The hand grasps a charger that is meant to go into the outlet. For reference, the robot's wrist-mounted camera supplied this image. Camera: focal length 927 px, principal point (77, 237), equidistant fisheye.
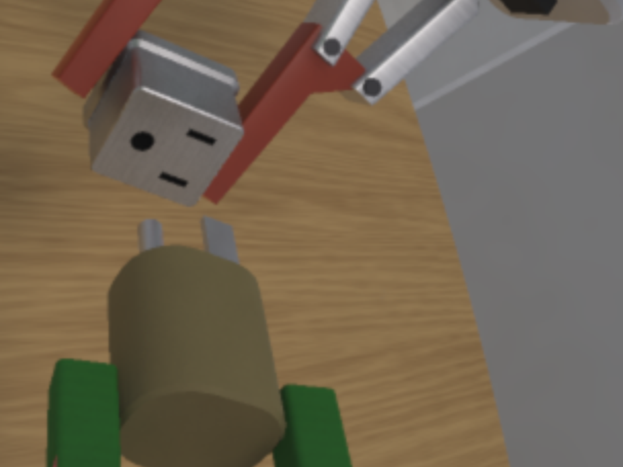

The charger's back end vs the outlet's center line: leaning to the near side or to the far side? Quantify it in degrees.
0 degrees

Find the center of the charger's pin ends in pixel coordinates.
(176, 236)

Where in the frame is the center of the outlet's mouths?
(166, 150)

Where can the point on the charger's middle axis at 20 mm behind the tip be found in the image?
(185, 310)

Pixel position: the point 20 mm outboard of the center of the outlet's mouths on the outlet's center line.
(174, 209)

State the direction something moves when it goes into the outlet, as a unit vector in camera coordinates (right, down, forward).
[0.00, -0.66, 0.75]

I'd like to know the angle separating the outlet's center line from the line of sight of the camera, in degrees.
36 degrees

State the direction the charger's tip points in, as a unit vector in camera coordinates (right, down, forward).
[0.00, -0.66, 0.75]

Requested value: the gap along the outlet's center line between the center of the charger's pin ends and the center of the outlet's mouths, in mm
28.2 mm

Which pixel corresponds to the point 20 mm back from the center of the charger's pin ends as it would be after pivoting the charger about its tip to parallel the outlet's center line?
(185, 310)
